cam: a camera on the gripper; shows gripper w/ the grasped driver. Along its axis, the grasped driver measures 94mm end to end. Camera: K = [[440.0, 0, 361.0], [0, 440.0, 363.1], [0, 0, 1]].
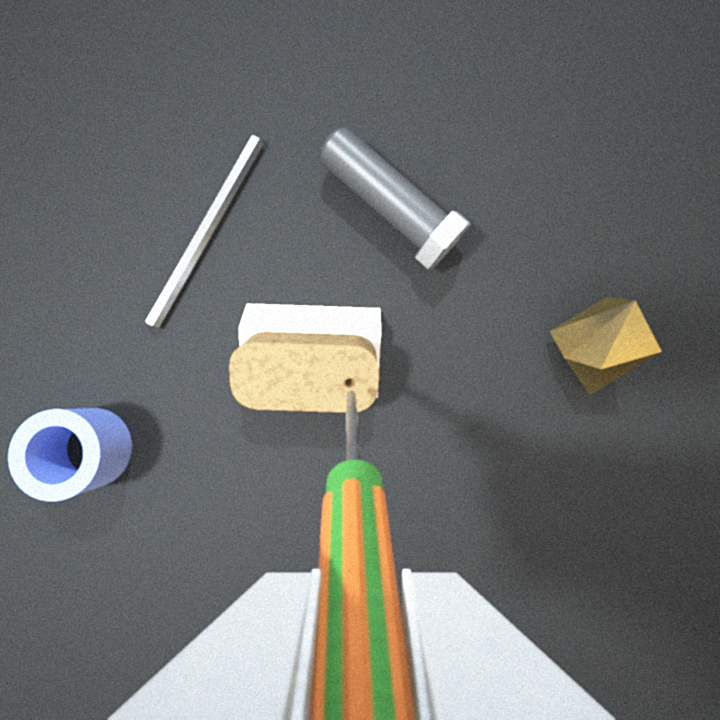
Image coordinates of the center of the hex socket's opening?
(349, 383)

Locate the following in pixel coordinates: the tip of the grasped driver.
(351, 394)

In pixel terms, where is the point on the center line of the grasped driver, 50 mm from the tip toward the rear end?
(355, 510)

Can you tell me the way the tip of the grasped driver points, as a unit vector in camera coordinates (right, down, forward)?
[-0.04, -0.38, 0.92]

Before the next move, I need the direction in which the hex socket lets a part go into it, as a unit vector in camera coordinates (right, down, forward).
[0.00, -0.29, 0.96]

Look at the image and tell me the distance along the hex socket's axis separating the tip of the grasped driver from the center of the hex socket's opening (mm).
10 mm

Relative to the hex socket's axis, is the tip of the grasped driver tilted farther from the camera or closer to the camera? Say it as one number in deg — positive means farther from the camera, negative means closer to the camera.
-5

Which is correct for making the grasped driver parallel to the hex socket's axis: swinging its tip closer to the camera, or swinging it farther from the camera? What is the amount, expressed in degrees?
farther, 5°

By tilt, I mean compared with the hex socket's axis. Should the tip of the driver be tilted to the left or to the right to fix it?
The tip should be tilted to the right.

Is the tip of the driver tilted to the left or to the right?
The tip is tilted to the left.

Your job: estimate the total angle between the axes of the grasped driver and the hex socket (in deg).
6°
